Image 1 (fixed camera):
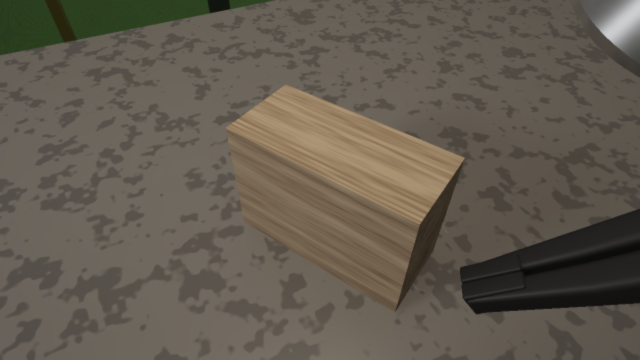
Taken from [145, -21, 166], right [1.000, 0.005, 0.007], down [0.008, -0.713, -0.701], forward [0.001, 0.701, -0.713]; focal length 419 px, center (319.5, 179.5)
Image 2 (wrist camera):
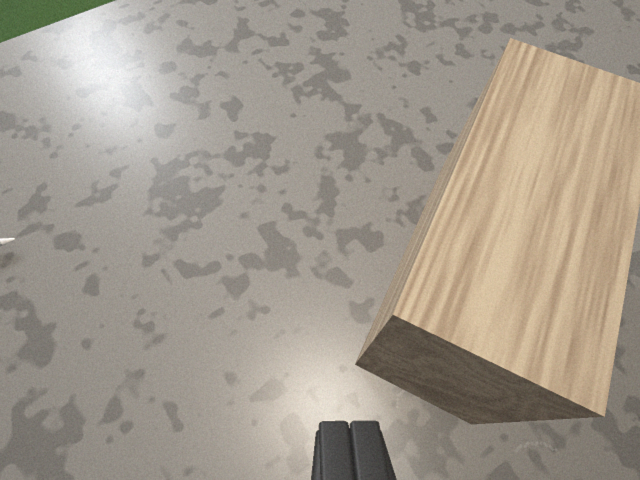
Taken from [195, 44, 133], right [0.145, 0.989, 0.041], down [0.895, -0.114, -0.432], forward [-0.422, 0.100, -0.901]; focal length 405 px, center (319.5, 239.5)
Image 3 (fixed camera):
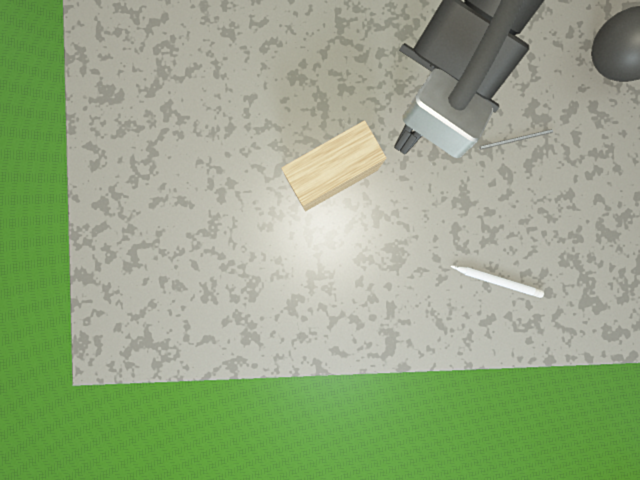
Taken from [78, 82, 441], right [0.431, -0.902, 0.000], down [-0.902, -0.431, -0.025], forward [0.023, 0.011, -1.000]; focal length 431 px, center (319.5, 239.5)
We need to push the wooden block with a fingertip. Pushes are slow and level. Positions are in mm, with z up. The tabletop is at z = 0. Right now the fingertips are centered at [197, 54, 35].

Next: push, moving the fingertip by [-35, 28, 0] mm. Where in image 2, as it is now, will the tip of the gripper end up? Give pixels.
[429, 271]

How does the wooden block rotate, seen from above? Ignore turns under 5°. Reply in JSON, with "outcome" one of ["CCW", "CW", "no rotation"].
{"outcome": "CW"}

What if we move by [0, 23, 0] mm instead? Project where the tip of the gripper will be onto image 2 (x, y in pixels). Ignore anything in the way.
[448, 420]

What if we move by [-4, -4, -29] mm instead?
[319, 422]
